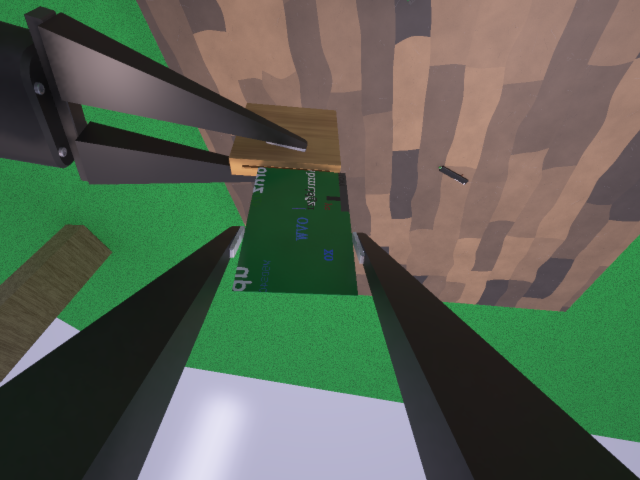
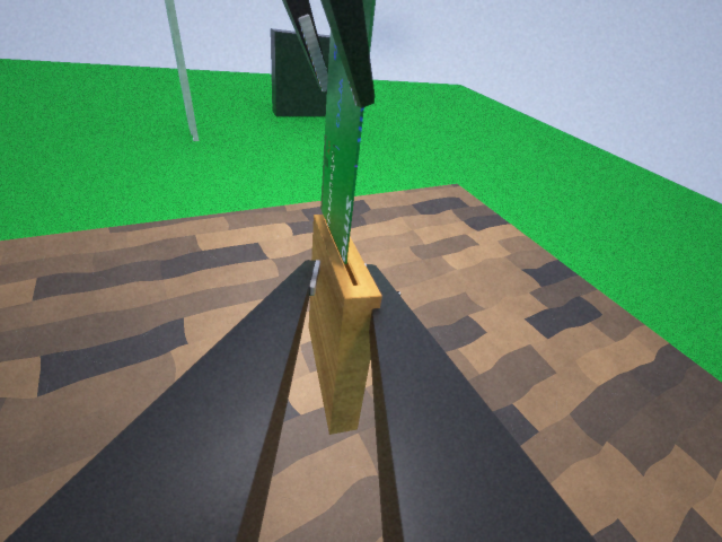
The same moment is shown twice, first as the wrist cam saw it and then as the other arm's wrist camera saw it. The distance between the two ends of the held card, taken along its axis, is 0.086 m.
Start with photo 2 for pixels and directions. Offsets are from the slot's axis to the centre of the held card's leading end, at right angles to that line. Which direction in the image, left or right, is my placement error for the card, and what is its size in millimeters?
Left, 3.6 mm
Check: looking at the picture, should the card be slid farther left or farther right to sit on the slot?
Farther right
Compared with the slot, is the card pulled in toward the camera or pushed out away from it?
Pushed out
